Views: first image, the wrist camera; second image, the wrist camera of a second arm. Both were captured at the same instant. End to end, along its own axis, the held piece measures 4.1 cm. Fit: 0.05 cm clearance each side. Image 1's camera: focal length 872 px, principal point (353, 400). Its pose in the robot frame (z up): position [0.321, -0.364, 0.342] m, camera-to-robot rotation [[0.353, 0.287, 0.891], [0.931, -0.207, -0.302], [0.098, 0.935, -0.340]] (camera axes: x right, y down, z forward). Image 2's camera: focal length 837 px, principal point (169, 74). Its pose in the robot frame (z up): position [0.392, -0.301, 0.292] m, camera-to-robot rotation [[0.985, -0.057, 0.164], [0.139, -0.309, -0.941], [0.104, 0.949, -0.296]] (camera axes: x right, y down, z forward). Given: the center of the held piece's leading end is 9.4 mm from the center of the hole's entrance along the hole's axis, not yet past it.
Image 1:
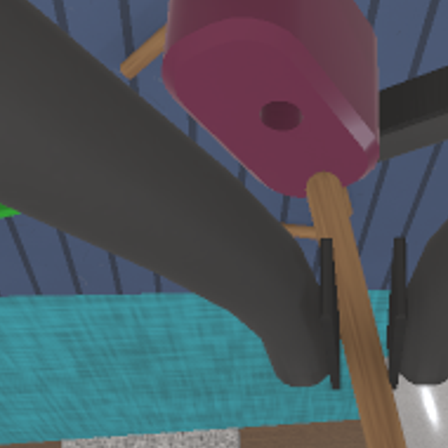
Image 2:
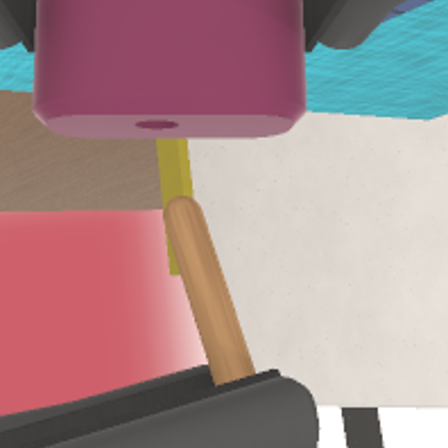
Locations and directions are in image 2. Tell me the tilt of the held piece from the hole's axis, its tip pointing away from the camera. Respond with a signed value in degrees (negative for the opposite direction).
+6
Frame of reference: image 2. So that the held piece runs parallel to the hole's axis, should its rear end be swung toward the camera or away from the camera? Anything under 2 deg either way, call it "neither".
away
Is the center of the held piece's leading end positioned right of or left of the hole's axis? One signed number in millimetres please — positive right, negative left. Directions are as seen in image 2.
+2.4
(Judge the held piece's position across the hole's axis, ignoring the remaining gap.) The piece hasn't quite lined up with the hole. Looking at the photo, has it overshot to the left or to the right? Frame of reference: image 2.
It has overshot to the right.
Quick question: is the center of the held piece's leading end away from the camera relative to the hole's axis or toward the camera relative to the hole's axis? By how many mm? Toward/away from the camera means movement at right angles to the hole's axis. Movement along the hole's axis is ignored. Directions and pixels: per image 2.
toward, 4.6 mm
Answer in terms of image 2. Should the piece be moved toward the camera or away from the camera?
away from the camera
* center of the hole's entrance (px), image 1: (281, 116)
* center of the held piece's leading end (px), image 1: (320, 173)
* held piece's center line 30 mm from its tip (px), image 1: (376, 403)
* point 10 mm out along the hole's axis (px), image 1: (278, 178)
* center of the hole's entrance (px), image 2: (156, 124)
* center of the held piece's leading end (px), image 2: (177, 197)
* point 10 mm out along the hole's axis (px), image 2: (156, 206)
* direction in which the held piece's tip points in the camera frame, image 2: [-0.30, -0.90, 0.33]
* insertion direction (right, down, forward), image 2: [0.00, -0.97, 0.25]
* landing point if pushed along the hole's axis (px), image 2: (176, 117)
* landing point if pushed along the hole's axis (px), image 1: (320, 115)
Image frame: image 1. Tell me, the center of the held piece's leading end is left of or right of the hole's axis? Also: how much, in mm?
right, 5.1 mm
